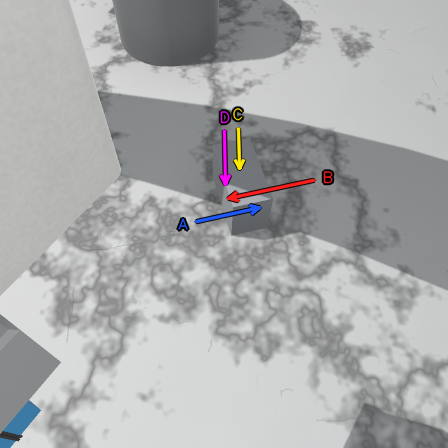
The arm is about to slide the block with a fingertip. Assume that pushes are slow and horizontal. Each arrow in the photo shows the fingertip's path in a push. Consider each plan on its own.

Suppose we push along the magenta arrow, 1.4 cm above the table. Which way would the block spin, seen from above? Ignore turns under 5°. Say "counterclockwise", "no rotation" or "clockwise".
counterclockwise

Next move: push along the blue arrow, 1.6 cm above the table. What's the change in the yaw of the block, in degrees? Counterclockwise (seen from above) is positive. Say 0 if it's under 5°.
51
